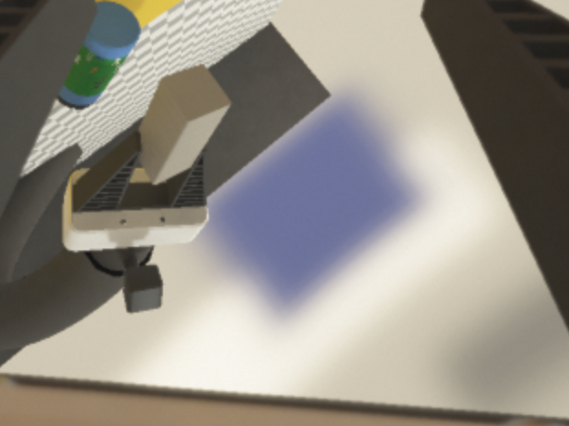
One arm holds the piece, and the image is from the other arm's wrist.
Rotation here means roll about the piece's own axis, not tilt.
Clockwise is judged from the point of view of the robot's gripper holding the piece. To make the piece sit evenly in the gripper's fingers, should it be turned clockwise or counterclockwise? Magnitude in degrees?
counterclockwise, 24.3 degrees
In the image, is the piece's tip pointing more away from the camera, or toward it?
toward
